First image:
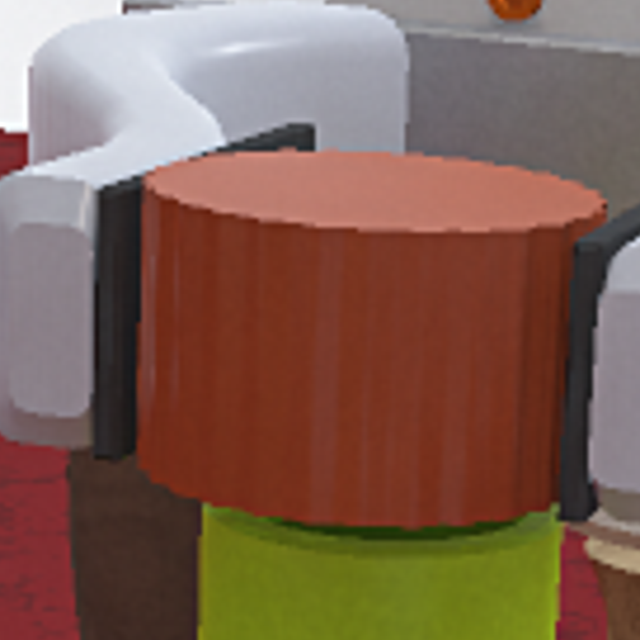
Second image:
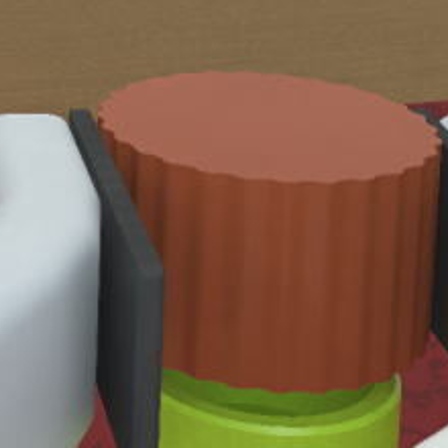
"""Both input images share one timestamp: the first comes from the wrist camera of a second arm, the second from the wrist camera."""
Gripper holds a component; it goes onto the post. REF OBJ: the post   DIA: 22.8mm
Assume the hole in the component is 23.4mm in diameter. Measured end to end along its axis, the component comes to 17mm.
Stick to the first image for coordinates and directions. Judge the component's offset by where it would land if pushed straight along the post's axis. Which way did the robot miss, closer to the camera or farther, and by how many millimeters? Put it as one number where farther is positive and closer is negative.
-3 mm
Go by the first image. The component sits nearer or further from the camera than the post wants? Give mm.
Nearer, 3 mm.
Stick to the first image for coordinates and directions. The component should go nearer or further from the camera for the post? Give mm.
Further, 3 mm.
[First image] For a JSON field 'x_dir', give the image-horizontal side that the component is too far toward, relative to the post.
left
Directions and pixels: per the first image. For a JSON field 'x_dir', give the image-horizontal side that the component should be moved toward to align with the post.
right
